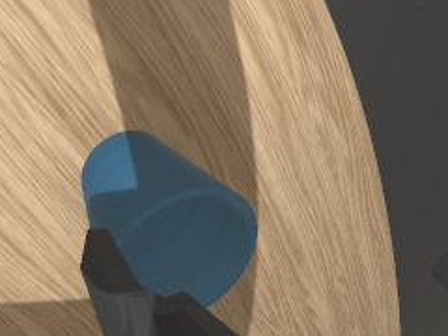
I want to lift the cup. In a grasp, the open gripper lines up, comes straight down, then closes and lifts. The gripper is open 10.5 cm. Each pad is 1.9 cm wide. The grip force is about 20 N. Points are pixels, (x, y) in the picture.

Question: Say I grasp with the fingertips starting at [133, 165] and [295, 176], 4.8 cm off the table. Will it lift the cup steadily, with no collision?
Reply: No.
